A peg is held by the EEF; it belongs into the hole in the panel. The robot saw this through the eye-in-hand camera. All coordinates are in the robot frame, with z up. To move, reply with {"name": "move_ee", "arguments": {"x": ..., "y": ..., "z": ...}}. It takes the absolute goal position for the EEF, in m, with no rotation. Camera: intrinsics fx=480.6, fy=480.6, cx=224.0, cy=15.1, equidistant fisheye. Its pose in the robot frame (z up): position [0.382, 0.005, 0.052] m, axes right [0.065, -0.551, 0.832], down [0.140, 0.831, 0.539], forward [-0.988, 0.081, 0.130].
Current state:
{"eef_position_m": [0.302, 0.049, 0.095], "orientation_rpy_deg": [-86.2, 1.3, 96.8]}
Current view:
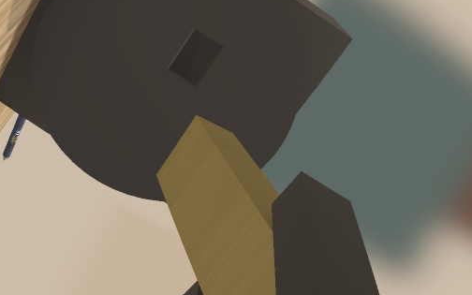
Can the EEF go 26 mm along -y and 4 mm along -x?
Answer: {"name": "move_ee", "arguments": {"x": 0.298, "y": 0.023, "z": 0.095}}
